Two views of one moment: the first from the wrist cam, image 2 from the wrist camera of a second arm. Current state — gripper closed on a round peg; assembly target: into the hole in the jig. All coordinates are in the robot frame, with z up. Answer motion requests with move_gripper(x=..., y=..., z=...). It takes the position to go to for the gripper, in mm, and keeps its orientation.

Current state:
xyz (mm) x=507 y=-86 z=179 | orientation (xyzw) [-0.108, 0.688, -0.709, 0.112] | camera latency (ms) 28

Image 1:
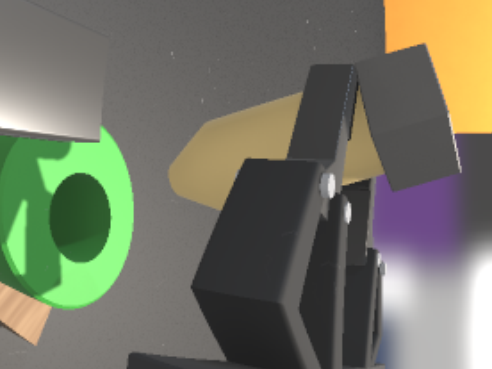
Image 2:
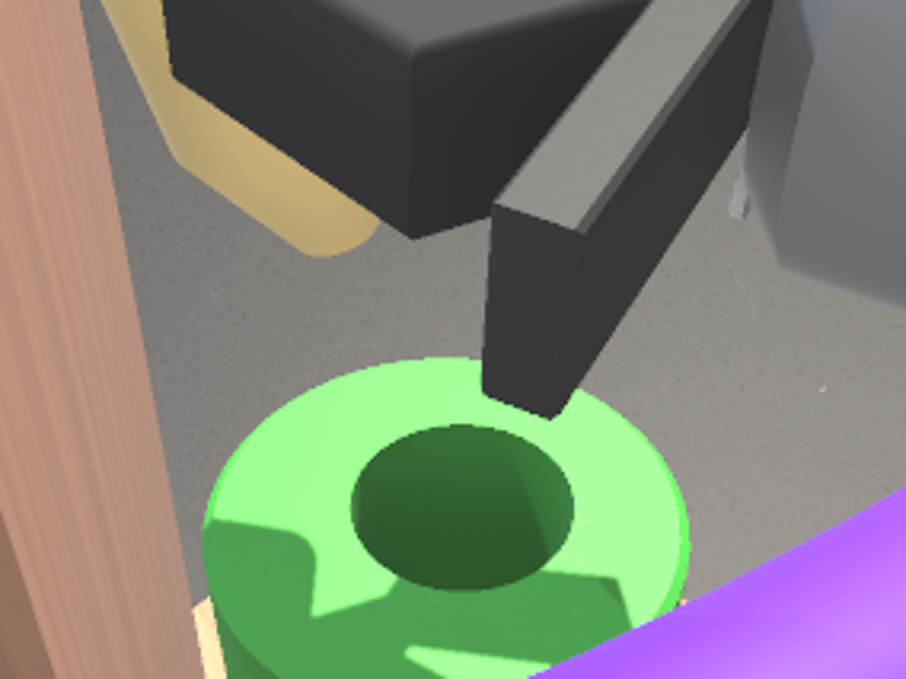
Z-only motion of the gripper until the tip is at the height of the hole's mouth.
move_gripper(x=507, y=-86, z=138)

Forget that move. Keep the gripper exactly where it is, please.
move_gripper(x=507, y=-86, z=179)
